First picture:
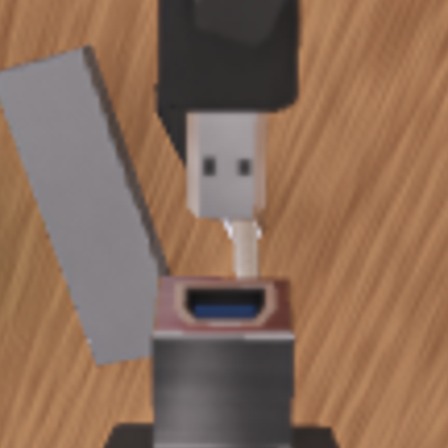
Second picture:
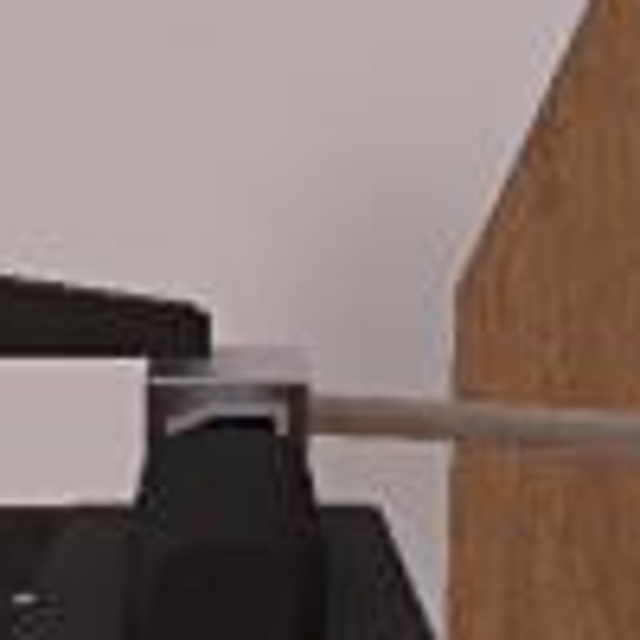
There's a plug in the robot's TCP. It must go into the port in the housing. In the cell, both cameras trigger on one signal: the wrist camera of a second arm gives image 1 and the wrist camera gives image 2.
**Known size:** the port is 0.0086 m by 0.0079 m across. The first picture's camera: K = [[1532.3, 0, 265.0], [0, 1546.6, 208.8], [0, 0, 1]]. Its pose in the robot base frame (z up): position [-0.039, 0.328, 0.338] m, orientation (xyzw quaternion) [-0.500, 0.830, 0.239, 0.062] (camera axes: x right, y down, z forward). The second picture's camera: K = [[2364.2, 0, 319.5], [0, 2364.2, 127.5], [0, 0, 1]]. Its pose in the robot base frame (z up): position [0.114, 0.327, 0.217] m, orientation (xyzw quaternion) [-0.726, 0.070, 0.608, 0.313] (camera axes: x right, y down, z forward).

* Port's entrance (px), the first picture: [224, 303]
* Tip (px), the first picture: [226, 206]
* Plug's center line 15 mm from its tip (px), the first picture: [228, 64]
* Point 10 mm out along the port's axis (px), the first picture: [225, 215]
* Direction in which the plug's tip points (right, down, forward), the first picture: [-0.03, 0.92, 0.38]
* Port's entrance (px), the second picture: [226, 465]
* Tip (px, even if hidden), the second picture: [225, 490]
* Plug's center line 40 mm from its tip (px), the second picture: [224, 607]
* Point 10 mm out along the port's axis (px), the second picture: [225, 487]
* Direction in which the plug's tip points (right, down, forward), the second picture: [-0.04, -0.03, 1.00]
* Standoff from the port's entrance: 11.1 mm
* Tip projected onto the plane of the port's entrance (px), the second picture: [226, 465]
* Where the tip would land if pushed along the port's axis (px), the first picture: [224, 303]
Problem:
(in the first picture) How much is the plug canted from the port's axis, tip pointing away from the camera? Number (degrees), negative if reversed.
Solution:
0
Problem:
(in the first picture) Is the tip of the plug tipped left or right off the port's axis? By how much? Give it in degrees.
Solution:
0°
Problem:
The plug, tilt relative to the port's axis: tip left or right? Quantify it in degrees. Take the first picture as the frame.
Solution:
0°
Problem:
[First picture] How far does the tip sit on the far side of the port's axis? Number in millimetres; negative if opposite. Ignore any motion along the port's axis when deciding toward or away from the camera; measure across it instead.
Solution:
0.0
